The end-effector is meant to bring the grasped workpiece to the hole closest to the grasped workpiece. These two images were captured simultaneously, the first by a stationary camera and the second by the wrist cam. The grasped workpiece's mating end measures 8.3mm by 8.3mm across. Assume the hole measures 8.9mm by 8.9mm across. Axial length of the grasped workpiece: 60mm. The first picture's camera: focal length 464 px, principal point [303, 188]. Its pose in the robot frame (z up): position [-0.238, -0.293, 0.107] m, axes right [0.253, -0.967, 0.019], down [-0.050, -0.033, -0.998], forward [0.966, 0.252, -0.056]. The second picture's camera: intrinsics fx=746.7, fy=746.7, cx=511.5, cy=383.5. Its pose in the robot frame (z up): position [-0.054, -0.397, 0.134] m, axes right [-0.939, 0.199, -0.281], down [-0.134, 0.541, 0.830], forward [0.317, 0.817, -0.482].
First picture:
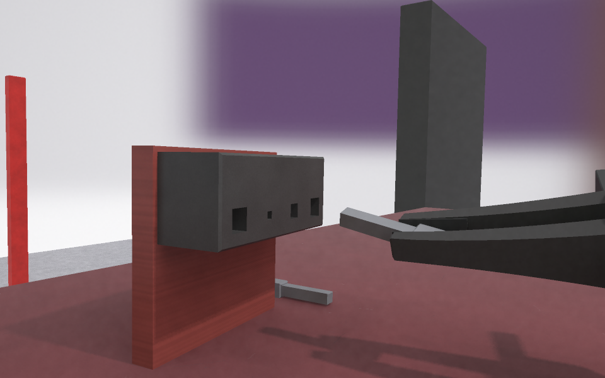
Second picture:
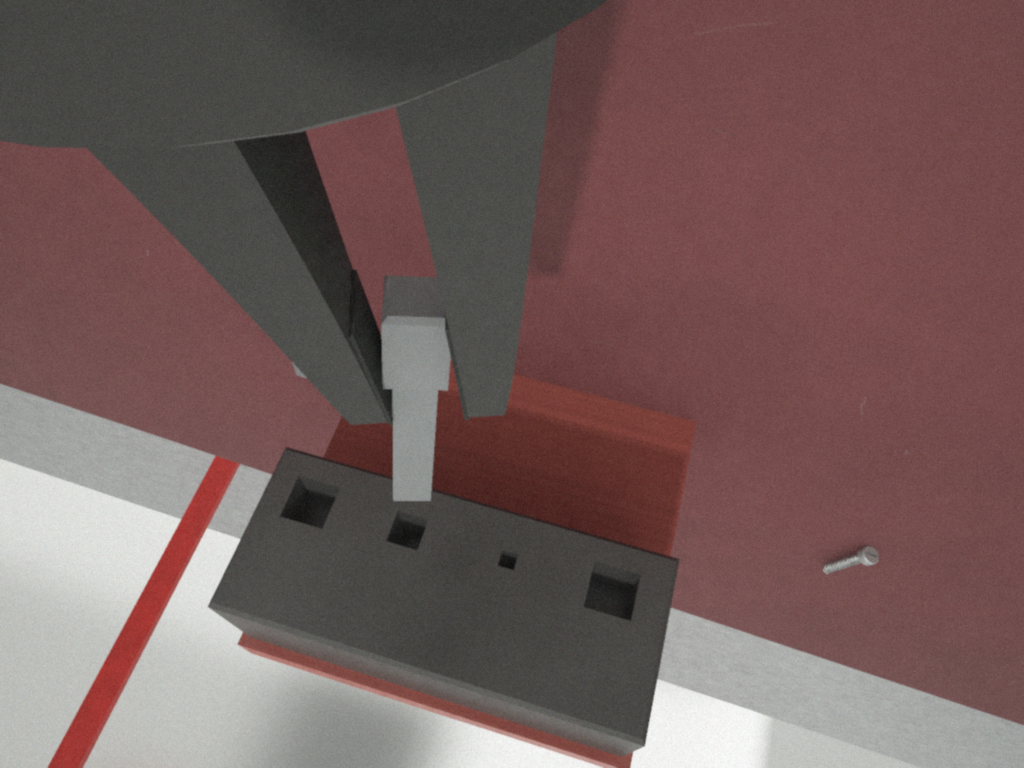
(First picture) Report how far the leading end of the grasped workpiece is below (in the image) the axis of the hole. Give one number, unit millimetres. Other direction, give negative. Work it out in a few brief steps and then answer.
Tip at [342, 216], hole at [294, 210]
Gap along the axis ≈ 33.9 mm
Pushed straight in, it lands at [290, 212]
Its miss has a component of 1.7 px down in the image
Scale that way ≈ 1.67 px/mm
Offset = 1.7 / 1.67 = 1.0 mm
So: 1.0
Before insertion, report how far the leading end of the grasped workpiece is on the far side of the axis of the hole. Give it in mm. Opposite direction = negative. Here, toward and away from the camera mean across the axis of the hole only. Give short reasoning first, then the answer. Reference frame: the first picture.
The first picture: tip at [342, 216], hole at [294, 210]
The second picture: tip at [412, 486], hole at [407, 530]
Let g be the gap along the axis, d the offset away from the first picture's camera, and s the offset downward in the first picture
s ≈ 1.0 mm
In the first picture it looks 27.5 mm out along the axis: 0.88 g + 0.48 d = 27.5
In the second picture it looks 4.1 mm across the axis (right is positive): -0.72 d + 0.7 s = 4.1
Solving: g = 33.8 mm, d = -4.7 mm
So: -4.7
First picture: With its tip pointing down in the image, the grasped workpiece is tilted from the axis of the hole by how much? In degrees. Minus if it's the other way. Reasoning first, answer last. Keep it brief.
Tip at [342, 216]
20 mm back along its center line: [375, 226]
If it were straight, that would be at [377, 218]
The difference has a component of 7.3 px down in the image
At about 1.85 px/mm, that's 7.3 / 1.85 = 3.9 mm
Its rear end leans asin(3.9 / 20) = 11° that way, so its tip points up in the image
So: -11
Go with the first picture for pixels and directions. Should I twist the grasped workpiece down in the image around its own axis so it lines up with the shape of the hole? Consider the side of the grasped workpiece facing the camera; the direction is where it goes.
No
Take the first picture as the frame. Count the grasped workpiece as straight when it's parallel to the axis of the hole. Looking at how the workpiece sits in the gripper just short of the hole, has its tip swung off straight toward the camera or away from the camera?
Its tip has swung 2° away from the camera.
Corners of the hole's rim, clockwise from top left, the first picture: [290, 204], [297, 203], [297, 217], [290, 218]
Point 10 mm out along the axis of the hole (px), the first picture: [309, 212]
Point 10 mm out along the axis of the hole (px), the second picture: [403, 517]
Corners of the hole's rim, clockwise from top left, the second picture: [397, 510], [428, 519], [417, 550], [385, 541]
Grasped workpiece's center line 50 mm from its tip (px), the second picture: [416, 336]
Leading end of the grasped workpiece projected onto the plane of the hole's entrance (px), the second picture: [424, 533]
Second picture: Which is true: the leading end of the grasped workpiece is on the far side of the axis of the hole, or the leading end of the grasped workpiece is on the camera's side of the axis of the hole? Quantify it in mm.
Camera's side, 2.4 mm
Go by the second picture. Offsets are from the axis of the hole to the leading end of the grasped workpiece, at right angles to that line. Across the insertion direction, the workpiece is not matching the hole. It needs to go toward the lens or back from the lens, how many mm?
Back from the lens, 2.4 mm.
